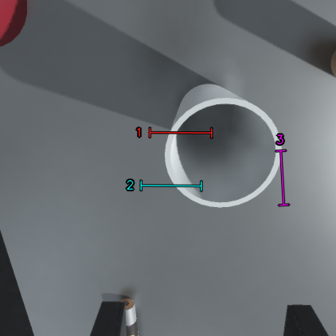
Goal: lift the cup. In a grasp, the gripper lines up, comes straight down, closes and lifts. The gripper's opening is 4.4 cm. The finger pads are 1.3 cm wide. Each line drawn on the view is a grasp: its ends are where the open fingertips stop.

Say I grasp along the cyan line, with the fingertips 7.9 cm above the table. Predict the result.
A finger hits the cup on the way in.
